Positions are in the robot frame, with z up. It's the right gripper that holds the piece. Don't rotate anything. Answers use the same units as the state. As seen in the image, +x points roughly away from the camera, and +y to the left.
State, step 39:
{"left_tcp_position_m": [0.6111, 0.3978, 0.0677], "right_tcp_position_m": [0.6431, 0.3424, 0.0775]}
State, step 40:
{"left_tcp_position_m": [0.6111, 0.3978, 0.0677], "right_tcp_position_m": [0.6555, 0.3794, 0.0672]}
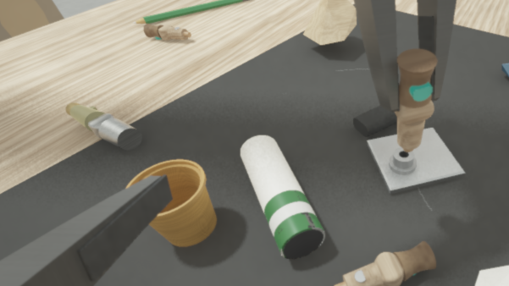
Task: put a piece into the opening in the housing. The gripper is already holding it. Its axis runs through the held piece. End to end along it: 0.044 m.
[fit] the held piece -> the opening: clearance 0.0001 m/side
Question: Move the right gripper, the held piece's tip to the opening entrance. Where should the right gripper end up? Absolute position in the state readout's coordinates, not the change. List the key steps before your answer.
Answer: Now at [0.6555, 0.3794, 0.0672]
Move by [0.0274, -0.0017, -0.0301]
x: 0.6555 + 0.0274 = 0.6829
y: 0.3794 - 0.0017 = 0.3777
z: 0.0672 - 0.0301 = 0.0371
So: [0.6829, 0.3777, 0.0371]

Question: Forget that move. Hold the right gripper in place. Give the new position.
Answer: [0.6555, 0.3794, 0.0672]

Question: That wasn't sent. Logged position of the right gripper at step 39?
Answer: [0.6431, 0.3424, 0.0775]

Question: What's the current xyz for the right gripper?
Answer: [0.6555, 0.3794, 0.0672]
